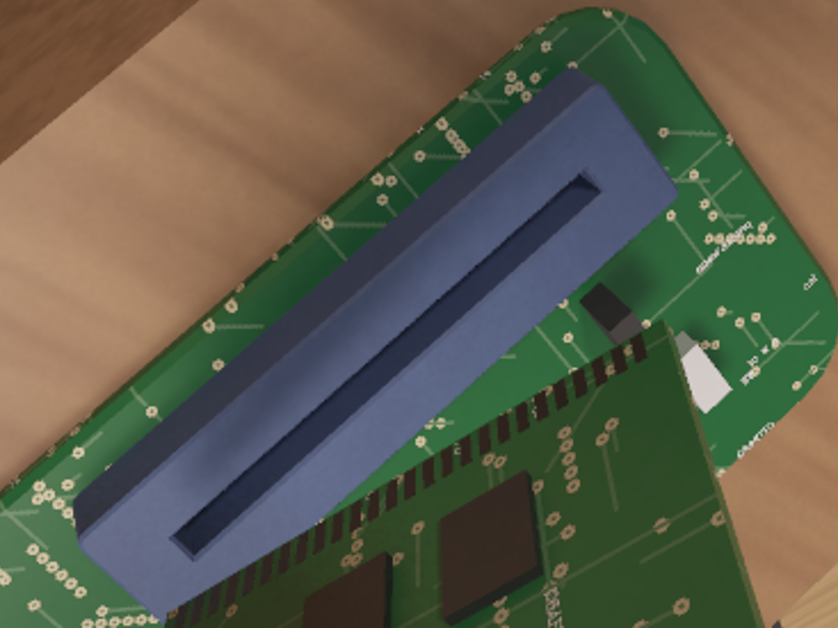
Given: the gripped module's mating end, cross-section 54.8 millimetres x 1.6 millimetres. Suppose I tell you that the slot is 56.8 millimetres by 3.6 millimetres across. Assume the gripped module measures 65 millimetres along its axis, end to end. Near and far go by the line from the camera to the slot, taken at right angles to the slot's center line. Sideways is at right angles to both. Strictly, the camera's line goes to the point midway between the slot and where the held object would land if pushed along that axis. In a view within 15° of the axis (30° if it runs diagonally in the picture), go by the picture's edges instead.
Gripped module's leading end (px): (410, 476)
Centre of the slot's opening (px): (394, 360)
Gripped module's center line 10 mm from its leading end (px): (410, 558)
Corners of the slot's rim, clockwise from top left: (173, 537), (586, 170), (603, 193), (195, 558)
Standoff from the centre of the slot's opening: 20.4 mm
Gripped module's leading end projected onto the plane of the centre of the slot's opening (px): (347, 367)
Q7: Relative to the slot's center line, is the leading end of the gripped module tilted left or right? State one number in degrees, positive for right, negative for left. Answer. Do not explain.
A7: 20
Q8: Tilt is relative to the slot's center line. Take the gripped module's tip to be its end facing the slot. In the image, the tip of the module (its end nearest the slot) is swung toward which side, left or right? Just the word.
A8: right
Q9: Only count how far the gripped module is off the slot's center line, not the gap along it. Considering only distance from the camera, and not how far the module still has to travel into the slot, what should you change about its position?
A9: Move it farther from the camera
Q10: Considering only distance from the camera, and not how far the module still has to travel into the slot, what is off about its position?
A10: It is too close to the camera
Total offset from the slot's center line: 5.2 mm
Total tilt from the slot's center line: 20 degrees
